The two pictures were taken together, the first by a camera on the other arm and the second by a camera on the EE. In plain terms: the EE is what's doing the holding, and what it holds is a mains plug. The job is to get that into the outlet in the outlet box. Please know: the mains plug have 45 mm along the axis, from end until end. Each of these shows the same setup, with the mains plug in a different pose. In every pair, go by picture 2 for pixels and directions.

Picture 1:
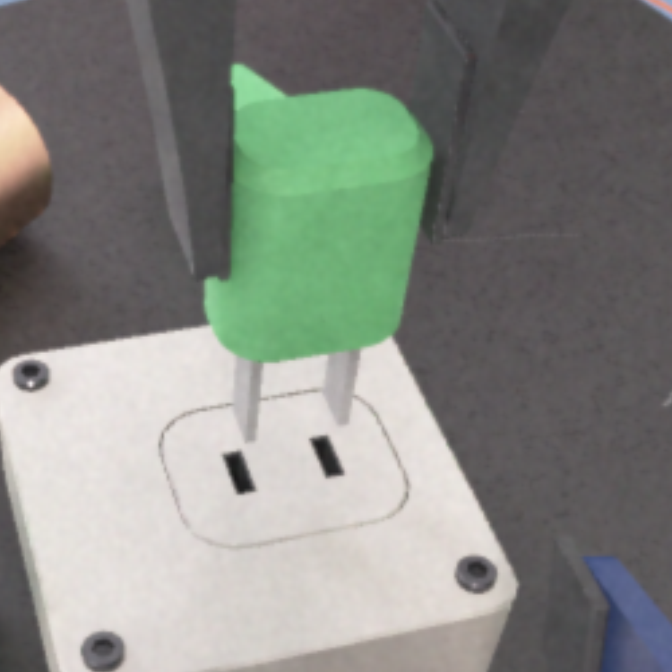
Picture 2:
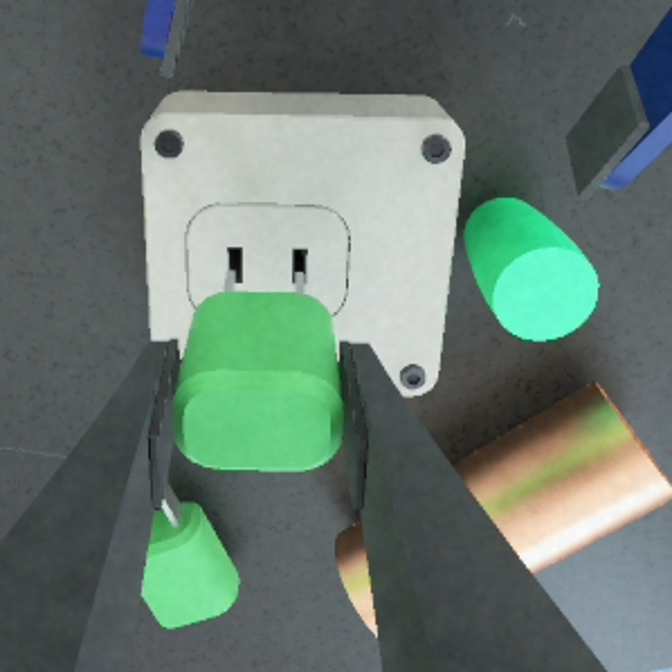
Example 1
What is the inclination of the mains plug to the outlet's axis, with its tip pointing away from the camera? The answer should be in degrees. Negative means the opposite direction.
0
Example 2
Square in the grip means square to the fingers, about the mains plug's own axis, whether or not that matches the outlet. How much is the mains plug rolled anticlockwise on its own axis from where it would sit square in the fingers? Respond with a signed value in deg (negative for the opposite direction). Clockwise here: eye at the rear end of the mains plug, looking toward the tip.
0
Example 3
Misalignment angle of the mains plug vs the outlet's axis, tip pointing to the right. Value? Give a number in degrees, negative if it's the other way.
0
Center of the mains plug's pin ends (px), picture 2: [265, 285]
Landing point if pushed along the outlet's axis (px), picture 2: [266, 266]
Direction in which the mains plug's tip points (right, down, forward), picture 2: [0.03, -0.39, 0.92]

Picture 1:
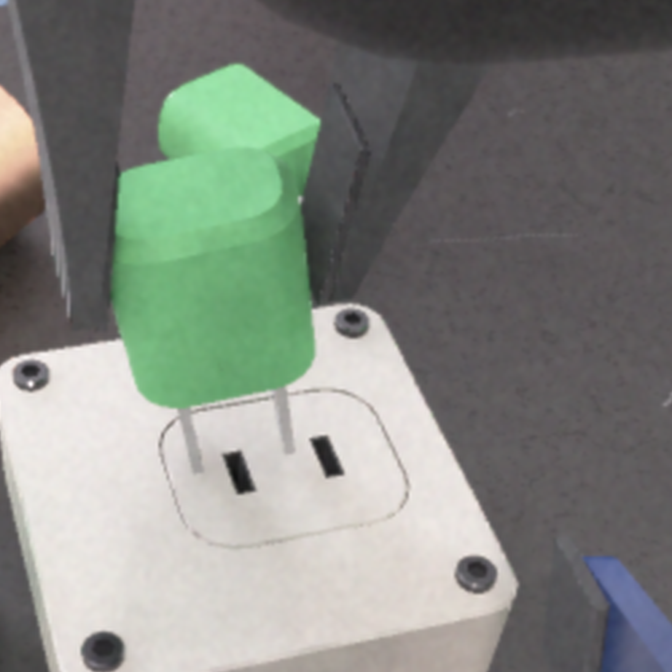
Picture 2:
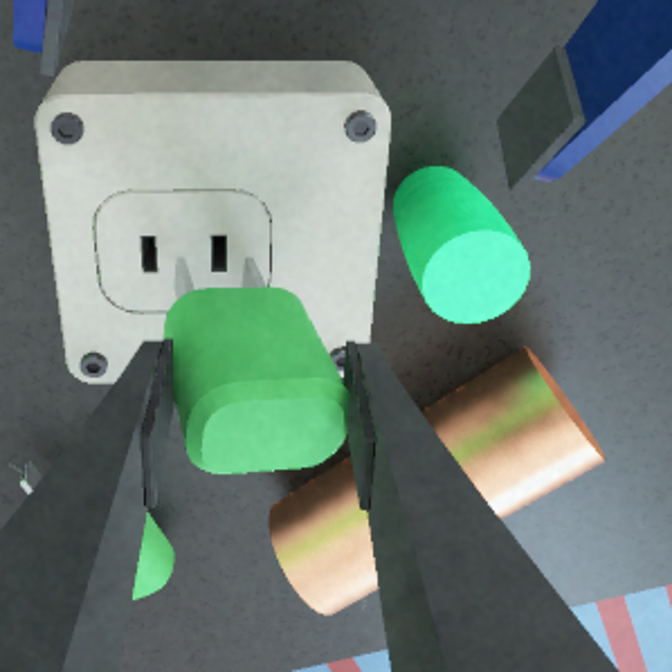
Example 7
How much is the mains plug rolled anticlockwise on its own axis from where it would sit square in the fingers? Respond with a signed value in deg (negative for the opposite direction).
-7
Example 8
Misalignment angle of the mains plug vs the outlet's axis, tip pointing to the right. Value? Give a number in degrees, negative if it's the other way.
-10
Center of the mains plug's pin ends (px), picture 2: [213, 271]
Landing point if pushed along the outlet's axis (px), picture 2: [213, 267]
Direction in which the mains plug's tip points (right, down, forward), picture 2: [-0.24, -0.47, 0.85]

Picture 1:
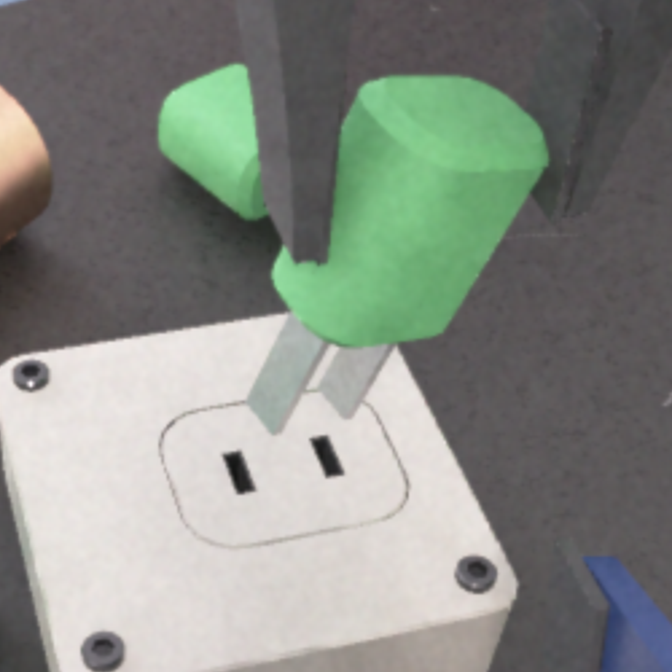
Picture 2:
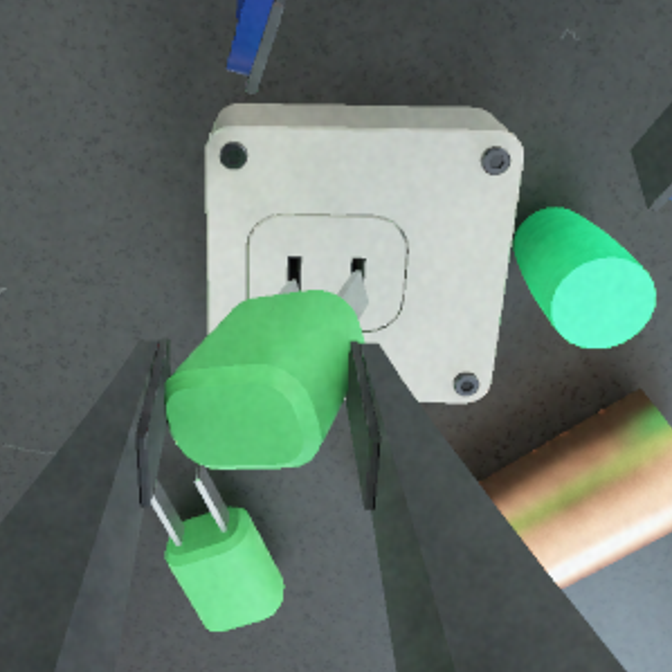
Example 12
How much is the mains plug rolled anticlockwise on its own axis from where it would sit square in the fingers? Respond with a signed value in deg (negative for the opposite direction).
19
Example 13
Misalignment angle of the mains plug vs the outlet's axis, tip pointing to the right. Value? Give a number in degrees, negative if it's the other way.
19
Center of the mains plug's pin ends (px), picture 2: [328, 290]
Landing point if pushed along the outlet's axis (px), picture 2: [325, 262]
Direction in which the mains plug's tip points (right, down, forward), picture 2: [0.37, -0.36, 0.86]

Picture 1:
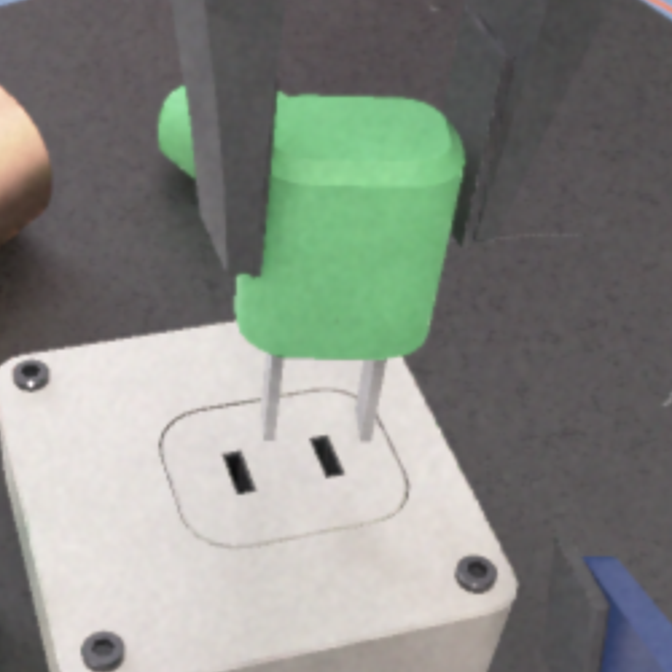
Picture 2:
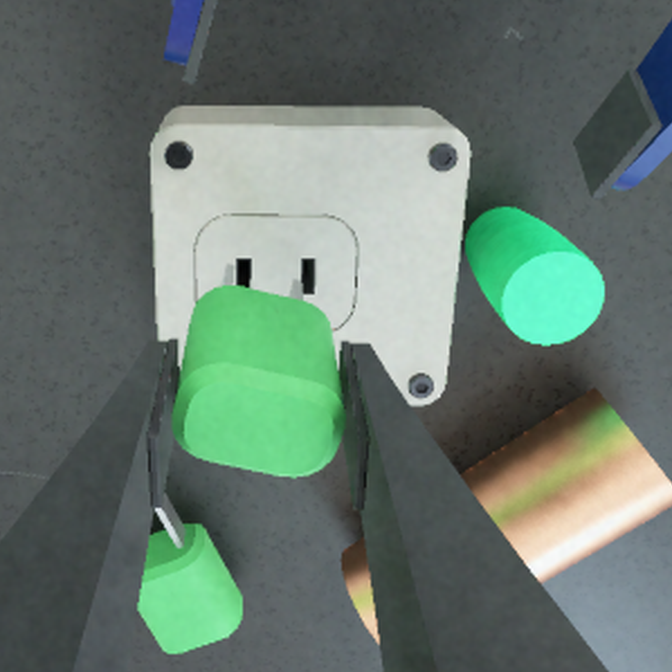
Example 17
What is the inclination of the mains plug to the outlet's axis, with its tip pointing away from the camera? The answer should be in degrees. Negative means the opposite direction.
-2
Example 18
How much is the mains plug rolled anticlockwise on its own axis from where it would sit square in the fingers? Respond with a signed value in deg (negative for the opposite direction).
-14
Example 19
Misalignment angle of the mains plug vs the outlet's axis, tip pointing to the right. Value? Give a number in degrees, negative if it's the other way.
1
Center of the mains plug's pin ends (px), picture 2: [260, 286]
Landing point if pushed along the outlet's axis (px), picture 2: [259, 269]
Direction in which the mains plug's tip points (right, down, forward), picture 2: [0.00, -0.39, 0.92]
